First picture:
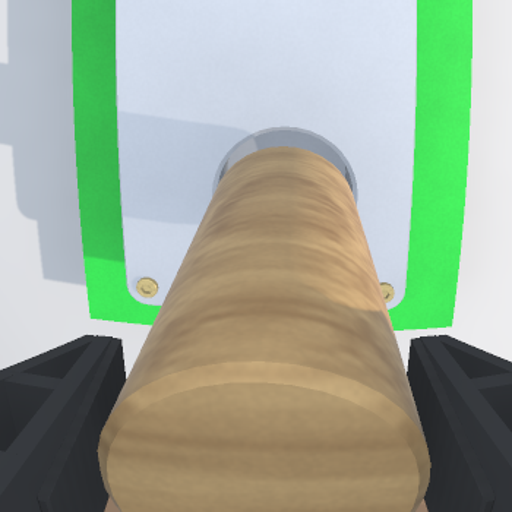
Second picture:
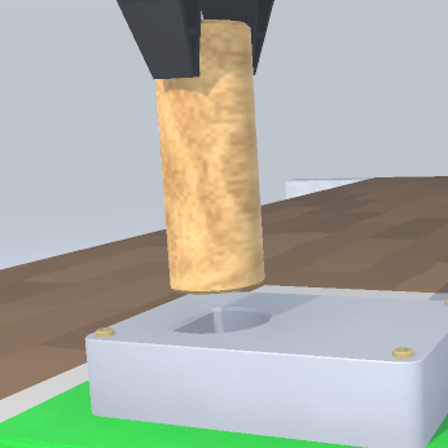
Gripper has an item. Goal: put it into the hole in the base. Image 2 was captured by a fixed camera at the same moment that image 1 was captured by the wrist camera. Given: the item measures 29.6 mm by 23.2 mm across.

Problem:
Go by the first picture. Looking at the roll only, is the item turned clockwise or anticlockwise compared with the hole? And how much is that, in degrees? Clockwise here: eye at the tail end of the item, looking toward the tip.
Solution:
0°
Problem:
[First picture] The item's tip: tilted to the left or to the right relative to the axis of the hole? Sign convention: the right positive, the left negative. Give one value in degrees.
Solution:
0
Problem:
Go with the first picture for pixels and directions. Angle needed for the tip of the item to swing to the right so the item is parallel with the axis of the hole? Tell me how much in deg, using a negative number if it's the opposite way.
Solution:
0
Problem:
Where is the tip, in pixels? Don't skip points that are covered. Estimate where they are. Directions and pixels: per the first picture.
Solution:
[283, 213]
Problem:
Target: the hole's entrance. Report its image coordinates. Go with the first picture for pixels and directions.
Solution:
[284, 197]
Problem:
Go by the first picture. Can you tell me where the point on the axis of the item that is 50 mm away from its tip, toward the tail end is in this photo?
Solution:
[273, 343]
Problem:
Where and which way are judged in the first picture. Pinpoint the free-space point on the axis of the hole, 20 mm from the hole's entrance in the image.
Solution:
[282, 229]
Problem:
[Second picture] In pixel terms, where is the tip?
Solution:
[216, 284]
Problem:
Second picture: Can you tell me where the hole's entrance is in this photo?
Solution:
[218, 319]
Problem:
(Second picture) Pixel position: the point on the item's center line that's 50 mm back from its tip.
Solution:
[205, 118]
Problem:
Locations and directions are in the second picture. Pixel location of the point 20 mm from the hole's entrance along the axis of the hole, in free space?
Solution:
[214, 255]
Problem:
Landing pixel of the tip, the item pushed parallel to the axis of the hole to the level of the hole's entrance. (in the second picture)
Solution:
[218, 319]
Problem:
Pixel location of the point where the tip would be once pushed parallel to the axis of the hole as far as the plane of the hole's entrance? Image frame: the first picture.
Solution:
[284, 197]
